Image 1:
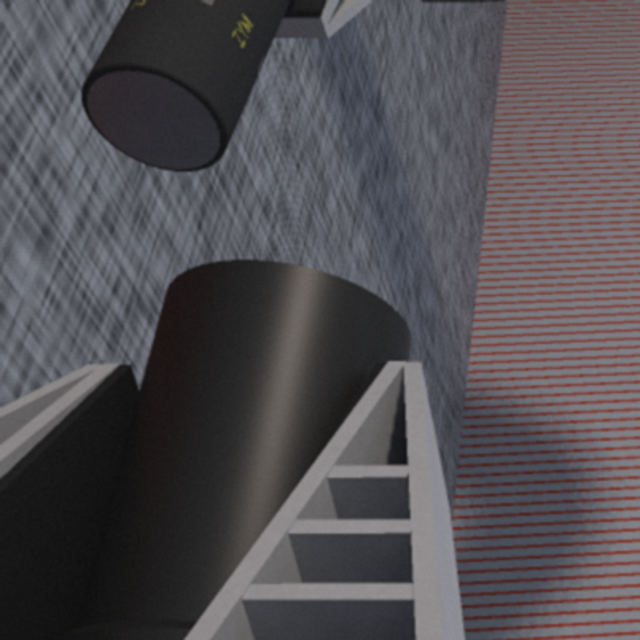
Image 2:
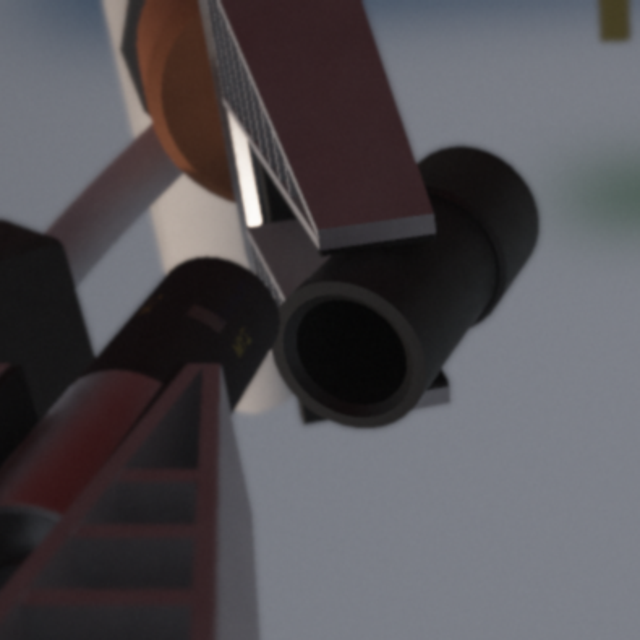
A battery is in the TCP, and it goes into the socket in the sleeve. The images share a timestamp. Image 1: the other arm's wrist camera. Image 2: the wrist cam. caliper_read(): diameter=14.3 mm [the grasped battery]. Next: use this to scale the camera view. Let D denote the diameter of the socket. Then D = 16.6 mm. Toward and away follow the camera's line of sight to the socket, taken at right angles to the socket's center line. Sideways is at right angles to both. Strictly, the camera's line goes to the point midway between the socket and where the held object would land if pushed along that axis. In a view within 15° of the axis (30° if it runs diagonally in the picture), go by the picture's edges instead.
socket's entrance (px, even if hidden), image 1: x=292, y=324
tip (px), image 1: x=154, y=122
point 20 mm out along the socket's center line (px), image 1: x=325, y=163
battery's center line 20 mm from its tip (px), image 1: x=210, y=9
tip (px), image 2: x=219, y=311
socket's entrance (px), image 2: x=347, y=357
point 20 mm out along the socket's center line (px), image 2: x=285, y=429
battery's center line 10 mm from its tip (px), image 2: x=192, y=350
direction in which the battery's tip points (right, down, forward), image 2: [0.02, -0.52, 0.85]
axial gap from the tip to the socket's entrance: 22.0 mm
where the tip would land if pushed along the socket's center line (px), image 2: x=300, y=242
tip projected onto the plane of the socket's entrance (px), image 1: x=101, y=301

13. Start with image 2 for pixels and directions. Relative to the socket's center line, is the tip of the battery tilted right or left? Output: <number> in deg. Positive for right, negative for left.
-7

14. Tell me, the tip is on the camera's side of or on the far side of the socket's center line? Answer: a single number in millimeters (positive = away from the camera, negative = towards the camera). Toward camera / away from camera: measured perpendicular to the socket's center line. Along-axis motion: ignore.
-8.5

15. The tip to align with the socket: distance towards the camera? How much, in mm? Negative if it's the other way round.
-8.5
